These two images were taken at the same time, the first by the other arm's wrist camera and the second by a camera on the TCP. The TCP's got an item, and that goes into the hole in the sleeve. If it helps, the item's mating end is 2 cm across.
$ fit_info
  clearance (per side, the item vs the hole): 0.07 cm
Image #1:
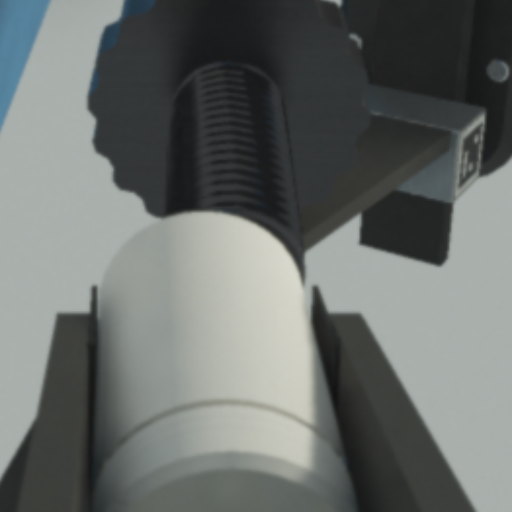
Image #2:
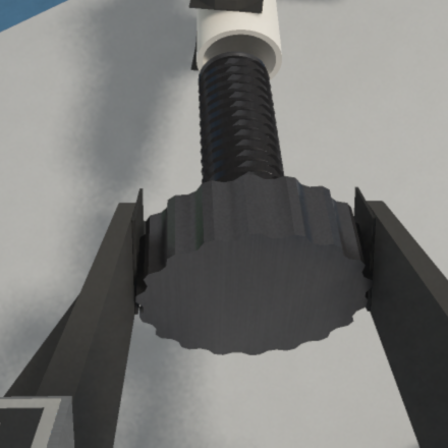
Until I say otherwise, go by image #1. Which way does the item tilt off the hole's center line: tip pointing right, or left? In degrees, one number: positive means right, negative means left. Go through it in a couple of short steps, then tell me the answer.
Tip at [232, 276]
50 mm back along its center line: [228, 121]
If it were straight, that would be at [209, 130]
The difference has a component of 19.4 px right
At about 6.01 px/mm, that's 19.4 / 6.01 = 3.2 mm
Its rear end leans asin(3.2 / 50) = 4° that way, so its tip points left
=> -4

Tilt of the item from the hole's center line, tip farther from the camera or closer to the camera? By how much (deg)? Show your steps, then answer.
Tip at [232, 276]
50 mm back along its center line: [228, 121]
If it were straight, that would be at [209, 130]
The difference has a component of 7.2 px closer to the camera
At about 5.52 px/mm, that's 7.2 / 5.52 = 1.3 mm
Its rear end leans asin(1.3 / 50) = 1° that way, so its tip points farther from the camera
=> farther, 1°

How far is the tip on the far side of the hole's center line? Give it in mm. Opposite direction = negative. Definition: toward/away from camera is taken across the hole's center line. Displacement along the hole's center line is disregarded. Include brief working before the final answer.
Image #1: tip at [232, 276], hole at [200, 303]
Image #2: tip at [233, 76], hole at [239, 61]
Let g be the gap along the axis, d the offset away from image #1's camera, and s the offset to the right in image #1
s ≈ 4.4 mm
In image #1 it looks 3.1 mm out along the axis: 0.5 g - 0.86 d + 0.02 s = 3.1
In image #2 it looks 4.1 mm out along the axis: 0.7 g - 0.14 d - 0.69 s = 4.1
Solving: g = 10.7 mm, d = 2.7 mm
=> 2.7
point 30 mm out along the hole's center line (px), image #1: [189, 198]
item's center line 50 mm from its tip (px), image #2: [247, 229]
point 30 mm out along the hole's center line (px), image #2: [243, 142]
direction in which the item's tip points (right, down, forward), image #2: [-0.05, -0.68, 0.73]
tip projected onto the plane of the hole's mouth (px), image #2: [232, 49]
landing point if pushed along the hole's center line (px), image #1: [239, 319]
